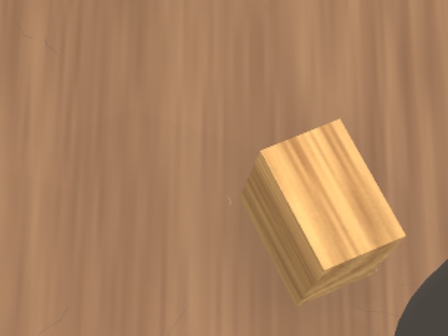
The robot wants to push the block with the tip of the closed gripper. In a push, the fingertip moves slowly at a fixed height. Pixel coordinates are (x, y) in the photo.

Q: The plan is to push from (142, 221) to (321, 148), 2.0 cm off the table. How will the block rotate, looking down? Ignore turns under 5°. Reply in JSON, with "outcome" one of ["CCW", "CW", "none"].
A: {"outcome": "CW"}
